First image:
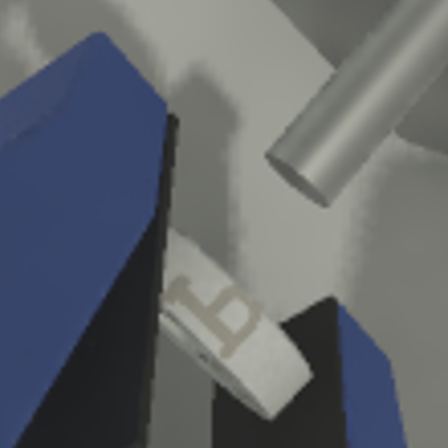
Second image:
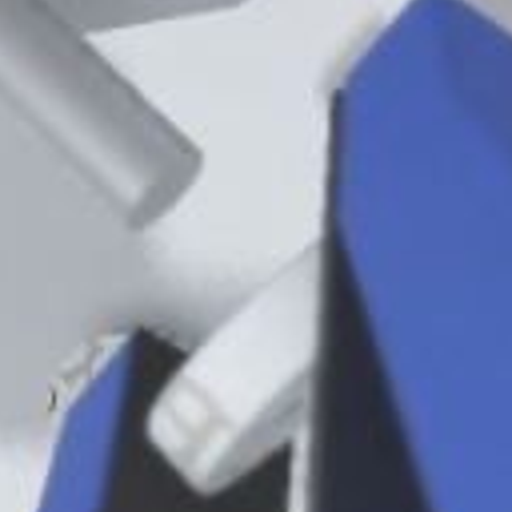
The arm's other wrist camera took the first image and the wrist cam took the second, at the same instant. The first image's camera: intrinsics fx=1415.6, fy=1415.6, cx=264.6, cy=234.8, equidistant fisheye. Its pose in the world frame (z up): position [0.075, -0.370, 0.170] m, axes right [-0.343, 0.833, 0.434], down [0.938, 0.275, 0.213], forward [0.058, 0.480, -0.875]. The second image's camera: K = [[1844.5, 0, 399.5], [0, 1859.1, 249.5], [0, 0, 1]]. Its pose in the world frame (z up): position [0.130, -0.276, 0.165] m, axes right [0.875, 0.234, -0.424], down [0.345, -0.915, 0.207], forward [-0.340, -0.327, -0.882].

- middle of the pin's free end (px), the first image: (296, 180)
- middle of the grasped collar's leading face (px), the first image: (214, 283)
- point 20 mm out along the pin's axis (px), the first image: (137, 369)
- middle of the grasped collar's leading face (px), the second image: (280, 313)
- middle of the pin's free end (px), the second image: (165, 191)
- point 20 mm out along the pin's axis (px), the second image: (394, 412)
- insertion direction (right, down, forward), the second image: [-0.72, -0.67, 0.19]
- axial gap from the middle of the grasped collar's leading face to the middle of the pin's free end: 11 mm
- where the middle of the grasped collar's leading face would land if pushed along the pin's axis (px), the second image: (158, 195)
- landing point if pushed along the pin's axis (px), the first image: (300, 181)
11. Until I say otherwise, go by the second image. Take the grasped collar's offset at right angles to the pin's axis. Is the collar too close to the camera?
Yes.
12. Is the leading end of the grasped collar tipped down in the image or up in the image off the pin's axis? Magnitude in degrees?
4 degrees up
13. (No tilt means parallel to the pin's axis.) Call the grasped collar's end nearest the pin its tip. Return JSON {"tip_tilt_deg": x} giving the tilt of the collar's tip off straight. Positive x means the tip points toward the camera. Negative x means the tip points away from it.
{"tip_tilt_deg": 2}
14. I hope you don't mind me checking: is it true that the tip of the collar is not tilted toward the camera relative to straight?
No
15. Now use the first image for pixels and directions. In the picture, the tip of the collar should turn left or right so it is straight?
left
